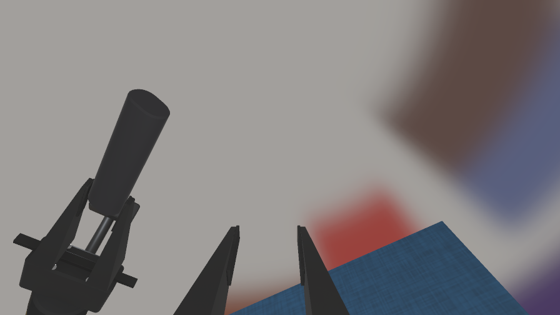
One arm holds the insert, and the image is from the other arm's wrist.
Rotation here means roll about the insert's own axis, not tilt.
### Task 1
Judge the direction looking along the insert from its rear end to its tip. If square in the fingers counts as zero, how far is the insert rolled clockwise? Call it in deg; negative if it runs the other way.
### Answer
-21

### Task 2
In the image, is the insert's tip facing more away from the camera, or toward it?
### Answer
toward
